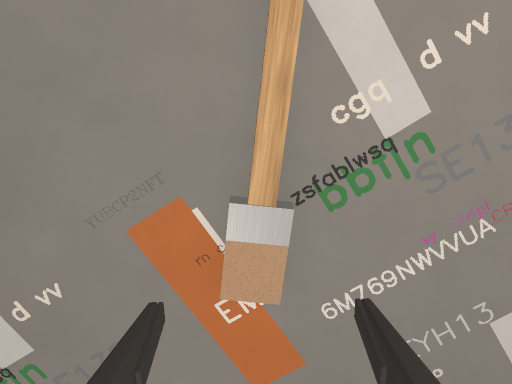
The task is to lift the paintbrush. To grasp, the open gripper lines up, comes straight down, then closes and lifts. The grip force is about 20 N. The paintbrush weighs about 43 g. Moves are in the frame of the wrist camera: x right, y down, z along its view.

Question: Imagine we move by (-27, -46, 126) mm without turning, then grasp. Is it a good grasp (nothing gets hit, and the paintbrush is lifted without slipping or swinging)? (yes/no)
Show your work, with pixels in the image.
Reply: Open fingertips: (161, 186) and (268, 184)
Their height above the table: 8 mm
Way in: a finger hits the paintbrush at (270, 191).
Answer: no
